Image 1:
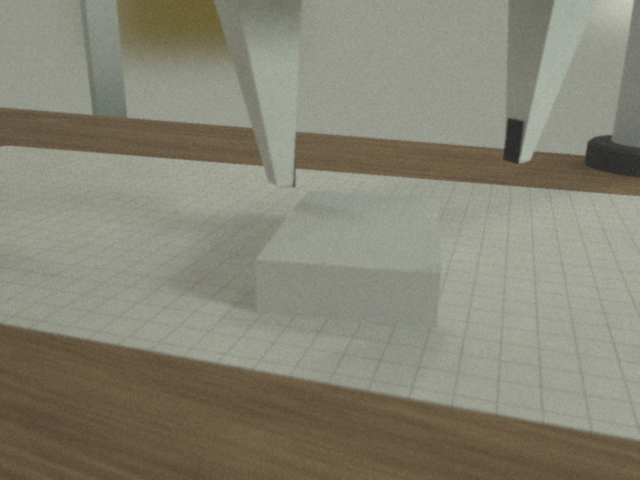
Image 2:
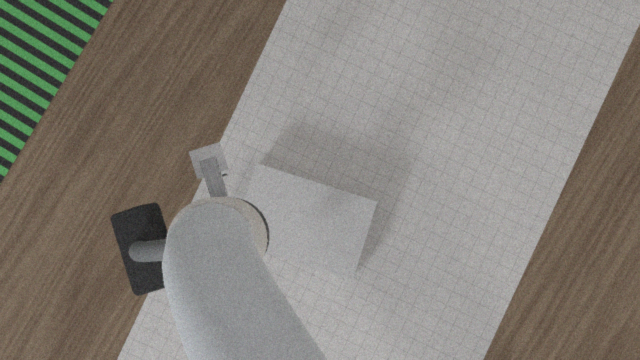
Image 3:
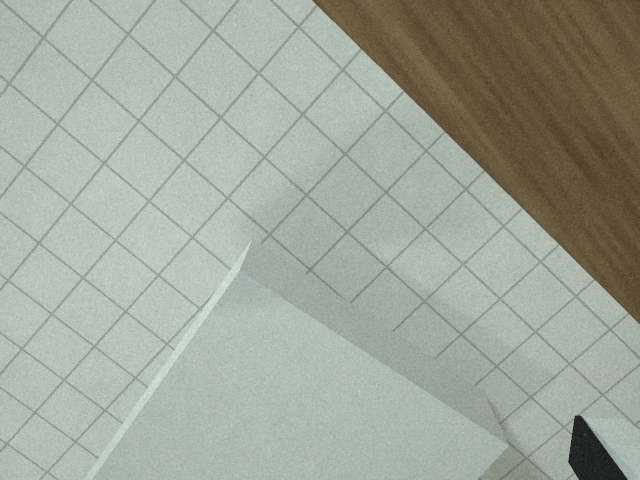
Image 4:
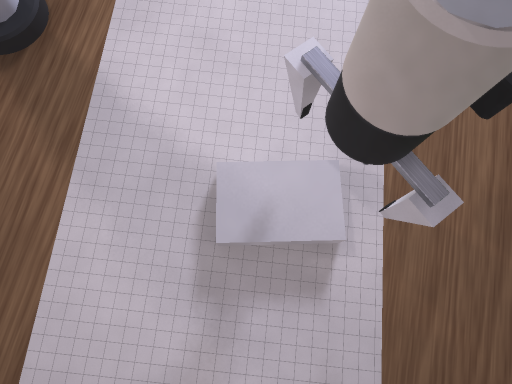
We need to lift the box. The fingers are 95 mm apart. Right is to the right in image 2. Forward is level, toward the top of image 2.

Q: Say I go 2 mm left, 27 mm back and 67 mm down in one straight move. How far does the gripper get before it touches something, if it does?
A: About 65 mm
